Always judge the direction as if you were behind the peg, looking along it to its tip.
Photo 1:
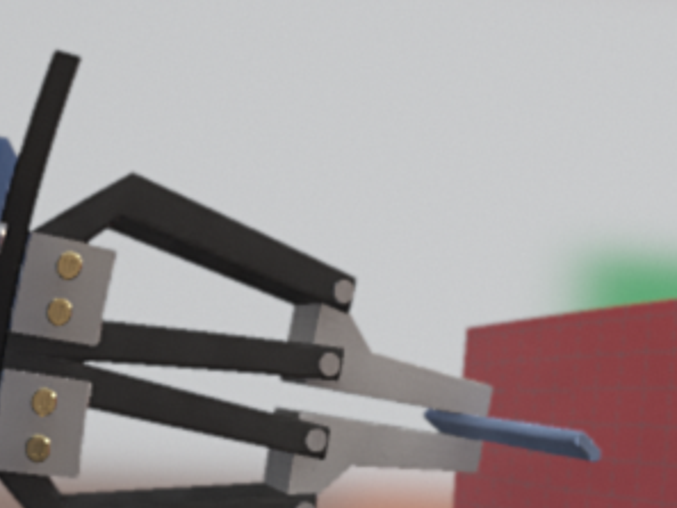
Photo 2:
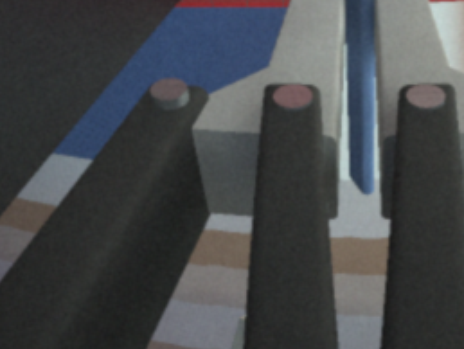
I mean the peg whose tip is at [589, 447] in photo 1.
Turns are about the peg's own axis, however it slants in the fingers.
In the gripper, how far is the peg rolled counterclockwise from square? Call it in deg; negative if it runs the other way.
28

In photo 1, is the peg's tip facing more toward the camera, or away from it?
toward

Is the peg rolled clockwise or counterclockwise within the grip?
counterclockwise
